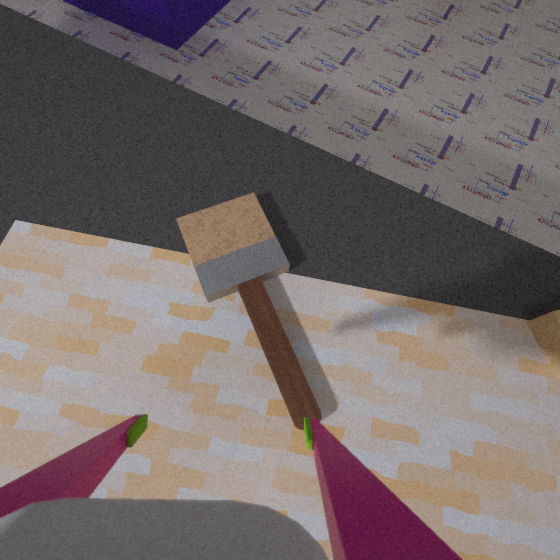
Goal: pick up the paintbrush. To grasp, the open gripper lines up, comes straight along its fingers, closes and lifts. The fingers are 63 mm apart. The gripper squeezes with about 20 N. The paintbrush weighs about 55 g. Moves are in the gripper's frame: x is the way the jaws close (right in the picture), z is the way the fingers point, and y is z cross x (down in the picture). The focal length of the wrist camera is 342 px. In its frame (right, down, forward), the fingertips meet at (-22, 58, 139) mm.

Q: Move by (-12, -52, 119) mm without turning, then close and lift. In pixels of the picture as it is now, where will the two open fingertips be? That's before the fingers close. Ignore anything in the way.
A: (191, 279) and (276, 281)

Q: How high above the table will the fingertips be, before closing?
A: 5 mm

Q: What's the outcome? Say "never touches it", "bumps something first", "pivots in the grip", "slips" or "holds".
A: holds

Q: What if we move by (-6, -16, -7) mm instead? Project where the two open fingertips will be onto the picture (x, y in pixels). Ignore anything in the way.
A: (125, 388) and (290, 391)

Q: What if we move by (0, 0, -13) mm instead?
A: (135, 436) and (306, 439)

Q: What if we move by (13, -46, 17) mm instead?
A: (193, 304) and (333, 307)

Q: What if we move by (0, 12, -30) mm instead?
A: (112, 499) and (310, 502)

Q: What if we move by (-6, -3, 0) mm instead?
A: (132, 414) and (288, 417)

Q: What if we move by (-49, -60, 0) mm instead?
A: (25, 268) and (184, 272)

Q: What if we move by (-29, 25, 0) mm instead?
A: (76, 479) and (232, 482)
